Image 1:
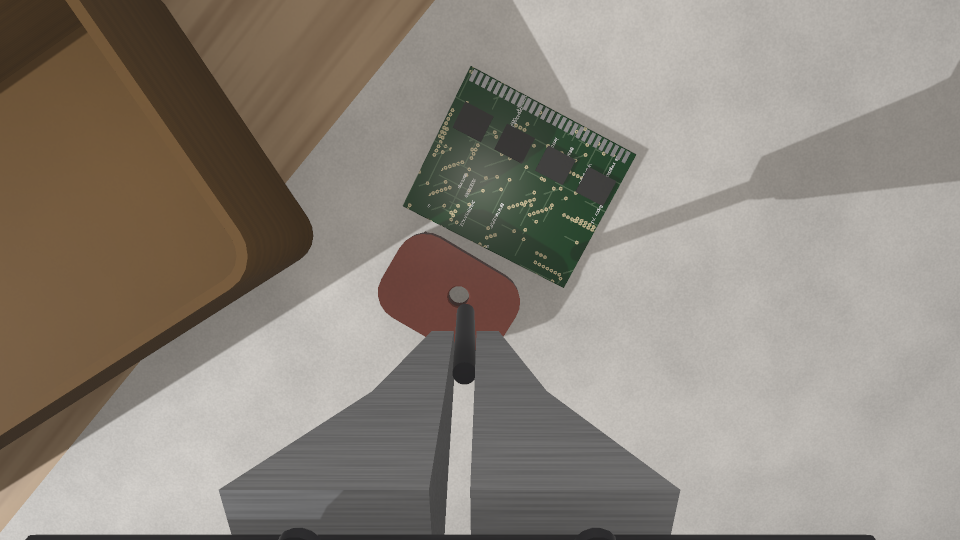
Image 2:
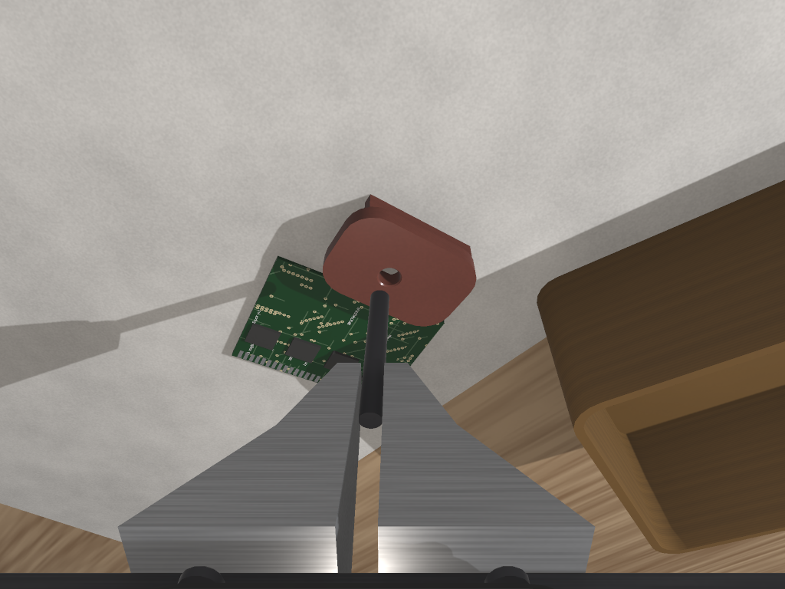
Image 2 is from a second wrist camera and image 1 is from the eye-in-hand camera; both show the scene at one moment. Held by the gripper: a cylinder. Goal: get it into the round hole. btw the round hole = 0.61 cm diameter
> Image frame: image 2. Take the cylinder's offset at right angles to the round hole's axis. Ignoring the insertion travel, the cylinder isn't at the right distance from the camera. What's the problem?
It's too close to the camera.
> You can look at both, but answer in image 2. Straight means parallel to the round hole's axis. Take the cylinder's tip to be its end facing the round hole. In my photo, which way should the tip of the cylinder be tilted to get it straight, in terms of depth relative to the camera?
Toward the camera
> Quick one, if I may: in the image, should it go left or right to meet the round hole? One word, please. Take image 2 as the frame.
right
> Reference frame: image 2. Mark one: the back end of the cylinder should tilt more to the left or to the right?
right
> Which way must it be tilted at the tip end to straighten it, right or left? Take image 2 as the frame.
left
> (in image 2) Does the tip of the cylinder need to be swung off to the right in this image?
No.
